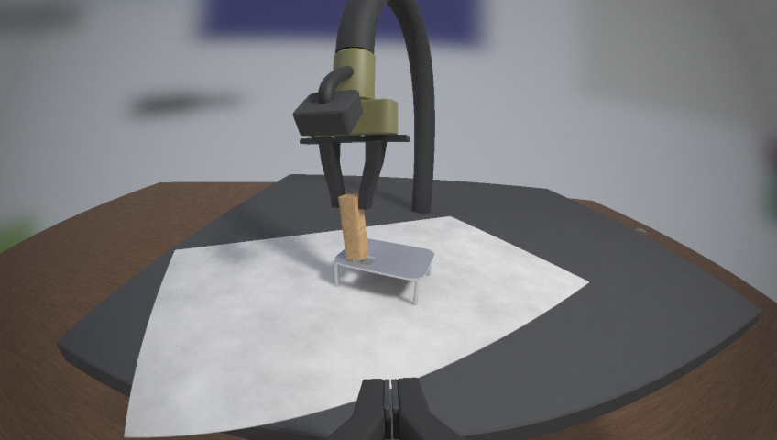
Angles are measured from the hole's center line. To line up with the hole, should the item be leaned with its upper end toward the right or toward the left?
Its upper end should be leaned toward the right.

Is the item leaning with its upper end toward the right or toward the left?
Its upper end is leaning toward the left.

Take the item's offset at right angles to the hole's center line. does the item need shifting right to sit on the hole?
yes

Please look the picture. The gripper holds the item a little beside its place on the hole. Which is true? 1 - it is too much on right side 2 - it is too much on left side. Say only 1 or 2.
2

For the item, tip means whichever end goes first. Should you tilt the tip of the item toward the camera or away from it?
away

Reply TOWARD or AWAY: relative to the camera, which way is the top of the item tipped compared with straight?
AWAY
